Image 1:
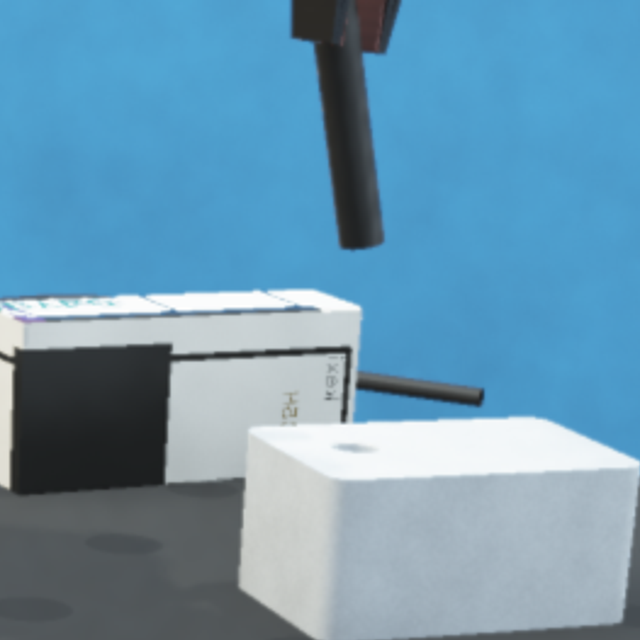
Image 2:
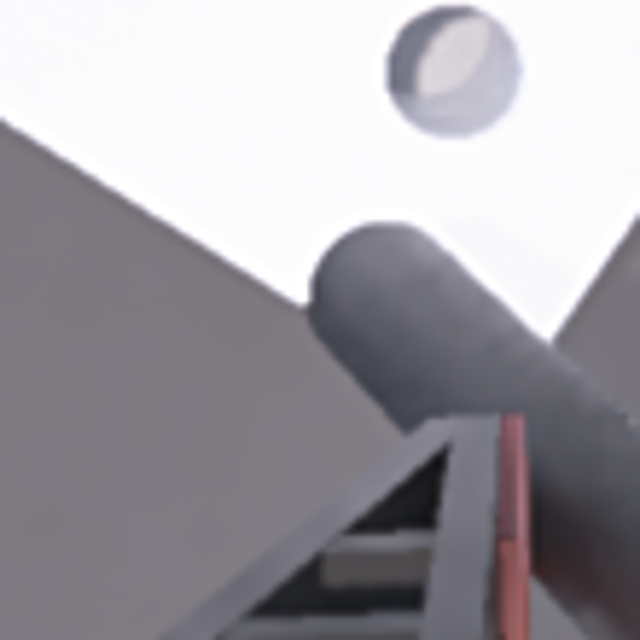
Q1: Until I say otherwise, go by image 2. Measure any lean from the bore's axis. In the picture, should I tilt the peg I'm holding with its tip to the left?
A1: No
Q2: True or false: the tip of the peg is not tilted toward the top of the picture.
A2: False
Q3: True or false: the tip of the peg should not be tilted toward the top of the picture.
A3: True
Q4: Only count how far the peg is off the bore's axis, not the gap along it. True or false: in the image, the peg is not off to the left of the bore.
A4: False
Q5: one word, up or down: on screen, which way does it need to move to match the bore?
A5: up
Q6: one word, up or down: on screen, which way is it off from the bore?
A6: down
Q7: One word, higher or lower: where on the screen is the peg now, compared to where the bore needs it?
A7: lower
